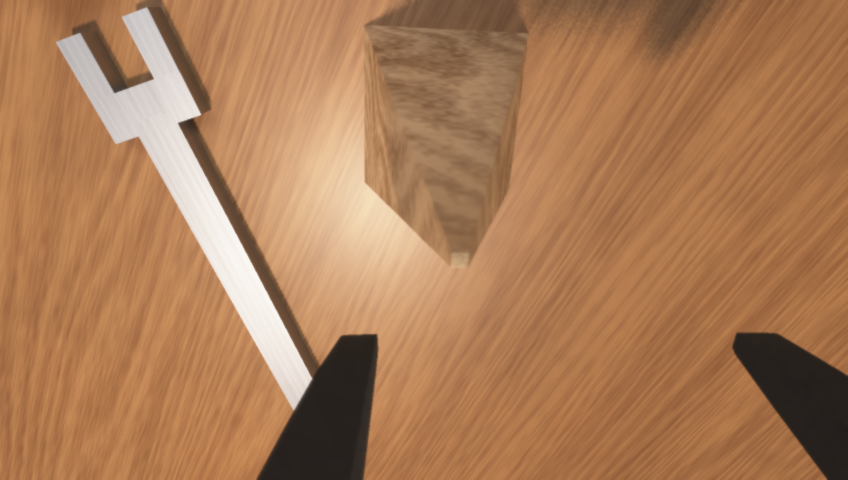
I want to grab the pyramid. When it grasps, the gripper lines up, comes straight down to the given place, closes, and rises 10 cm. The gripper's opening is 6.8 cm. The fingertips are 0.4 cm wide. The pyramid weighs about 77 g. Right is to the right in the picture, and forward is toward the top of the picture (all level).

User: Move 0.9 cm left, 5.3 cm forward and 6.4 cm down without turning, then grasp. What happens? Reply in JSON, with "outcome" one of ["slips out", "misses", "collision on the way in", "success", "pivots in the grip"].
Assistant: {"outcome": "misses"}

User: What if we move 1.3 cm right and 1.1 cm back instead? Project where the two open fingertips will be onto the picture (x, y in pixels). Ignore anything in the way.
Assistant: (443, 387) and (783, 386)

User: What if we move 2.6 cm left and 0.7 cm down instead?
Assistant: (253, 320) and (586, 318)

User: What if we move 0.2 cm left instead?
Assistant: (369, 339) and (726, 337)

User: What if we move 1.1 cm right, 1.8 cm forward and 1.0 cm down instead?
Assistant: (437, 234) and (789, 232)
